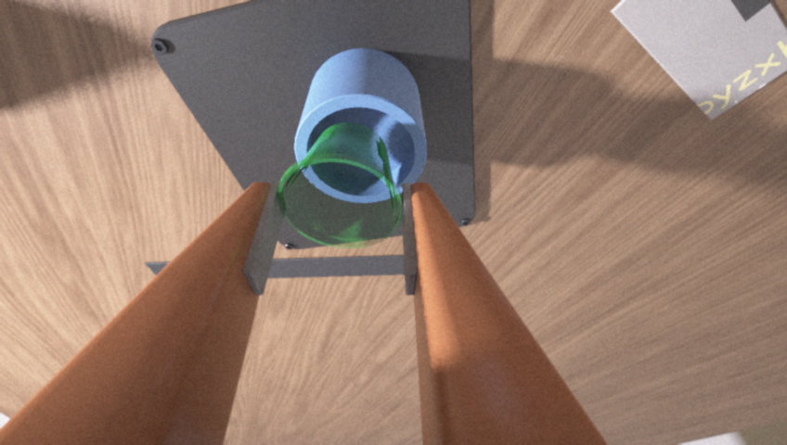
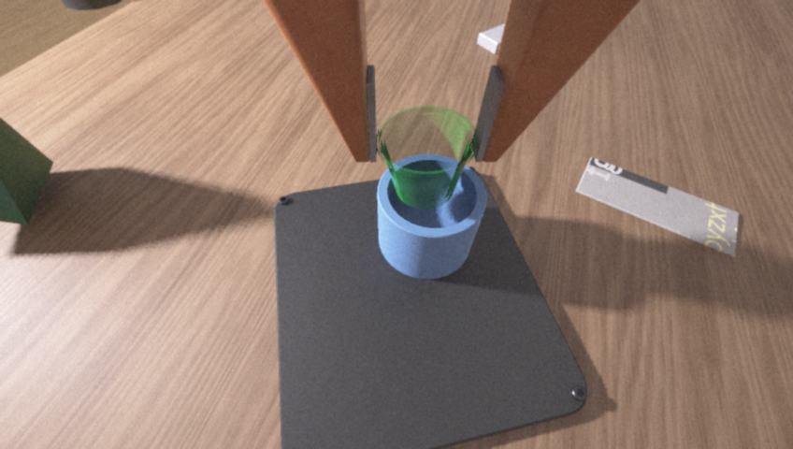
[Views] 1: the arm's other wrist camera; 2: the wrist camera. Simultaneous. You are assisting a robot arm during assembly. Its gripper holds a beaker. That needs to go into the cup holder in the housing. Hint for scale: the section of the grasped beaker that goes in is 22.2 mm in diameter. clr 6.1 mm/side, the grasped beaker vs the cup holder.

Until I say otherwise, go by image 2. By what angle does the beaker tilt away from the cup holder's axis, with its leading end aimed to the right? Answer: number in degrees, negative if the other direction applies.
4
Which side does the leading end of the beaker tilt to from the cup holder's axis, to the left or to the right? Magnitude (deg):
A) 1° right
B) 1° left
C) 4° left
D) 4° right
D
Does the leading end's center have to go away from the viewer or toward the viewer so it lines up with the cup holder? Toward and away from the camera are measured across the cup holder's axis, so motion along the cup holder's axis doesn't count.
toward
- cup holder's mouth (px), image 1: [361, 156]
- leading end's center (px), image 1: [352, 153]
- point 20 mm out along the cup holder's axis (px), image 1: [358, 199]
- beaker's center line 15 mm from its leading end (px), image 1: [345, 185]
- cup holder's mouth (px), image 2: [431, 191]
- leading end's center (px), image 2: [424, 186]
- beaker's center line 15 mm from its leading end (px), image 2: [425, 158]
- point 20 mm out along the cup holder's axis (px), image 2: [438, 152]
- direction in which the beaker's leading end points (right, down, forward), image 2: [0.07, 0.58, 0.81]
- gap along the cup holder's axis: 1 mm
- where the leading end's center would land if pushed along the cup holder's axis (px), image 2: [424, 188]
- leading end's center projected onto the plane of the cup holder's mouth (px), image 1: [352, 152]
